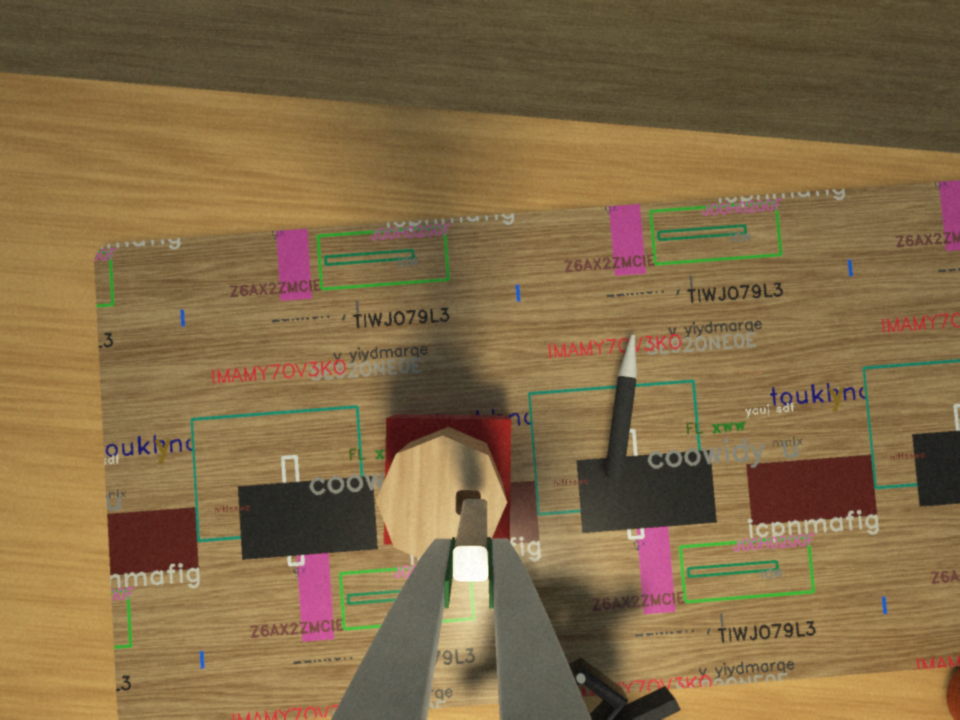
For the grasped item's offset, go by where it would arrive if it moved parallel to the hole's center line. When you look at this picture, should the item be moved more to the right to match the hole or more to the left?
left
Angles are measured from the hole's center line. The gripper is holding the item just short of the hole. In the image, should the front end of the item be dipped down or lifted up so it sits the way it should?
down
